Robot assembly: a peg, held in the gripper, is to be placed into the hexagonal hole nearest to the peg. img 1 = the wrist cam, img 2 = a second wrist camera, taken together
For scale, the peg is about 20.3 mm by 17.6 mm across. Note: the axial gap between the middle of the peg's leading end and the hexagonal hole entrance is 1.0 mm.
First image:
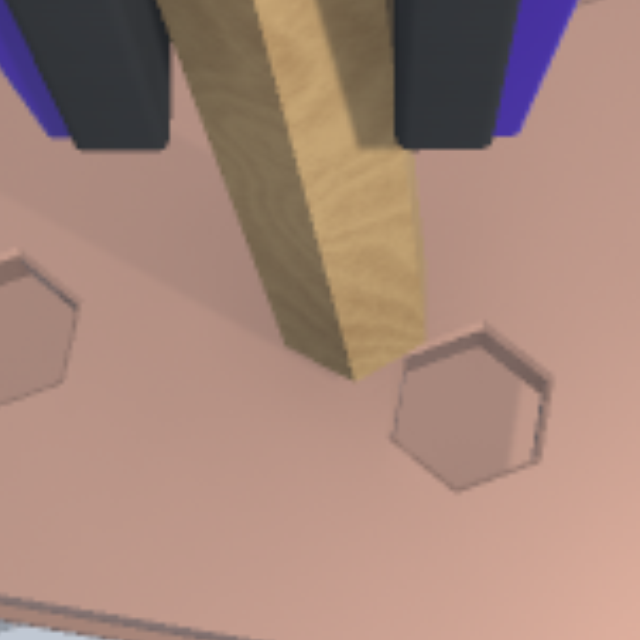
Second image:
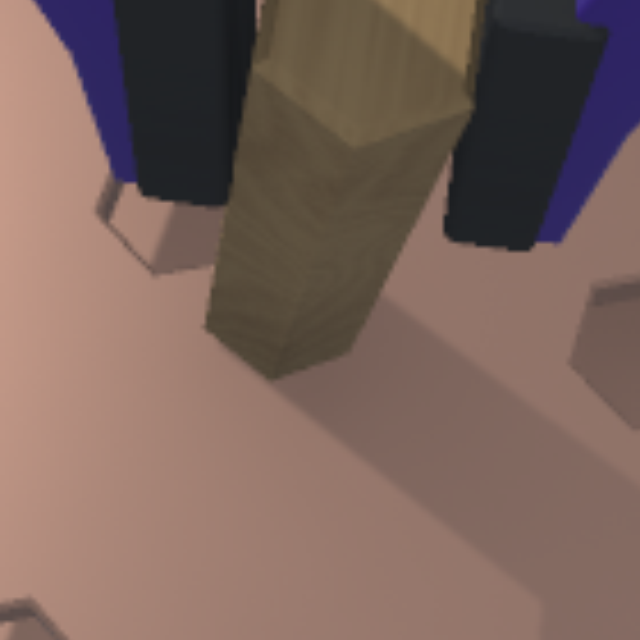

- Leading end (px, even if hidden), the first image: (356, 309)
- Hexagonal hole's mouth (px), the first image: (470, 406)
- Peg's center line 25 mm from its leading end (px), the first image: (335, 219)
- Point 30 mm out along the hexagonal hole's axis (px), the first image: (485, 331)
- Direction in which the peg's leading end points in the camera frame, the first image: [0.11, 0.28, 0.95]
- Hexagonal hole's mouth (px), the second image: (183, 196)
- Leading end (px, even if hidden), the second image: (282, 302)
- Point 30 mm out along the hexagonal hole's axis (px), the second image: (178, 88)
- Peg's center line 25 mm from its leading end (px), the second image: (301, 244)
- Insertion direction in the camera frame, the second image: [-0.04, 0.34, 0.94]
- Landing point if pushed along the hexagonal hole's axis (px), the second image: (282, 305)
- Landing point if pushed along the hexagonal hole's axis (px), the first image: (356, 312)
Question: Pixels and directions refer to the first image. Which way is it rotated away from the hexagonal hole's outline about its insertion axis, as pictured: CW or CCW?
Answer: CCW
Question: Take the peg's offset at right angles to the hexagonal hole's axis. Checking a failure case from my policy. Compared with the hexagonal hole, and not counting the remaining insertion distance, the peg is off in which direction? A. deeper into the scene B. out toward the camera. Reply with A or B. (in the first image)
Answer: A
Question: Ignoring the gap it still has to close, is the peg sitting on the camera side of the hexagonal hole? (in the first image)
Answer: No
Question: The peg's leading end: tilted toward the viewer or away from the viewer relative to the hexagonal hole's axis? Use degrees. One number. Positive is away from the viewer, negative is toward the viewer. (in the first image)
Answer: -4.3
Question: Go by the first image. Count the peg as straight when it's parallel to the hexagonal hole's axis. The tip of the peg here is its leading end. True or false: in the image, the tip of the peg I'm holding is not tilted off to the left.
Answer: True
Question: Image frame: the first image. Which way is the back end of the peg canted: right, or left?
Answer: It's canted left.
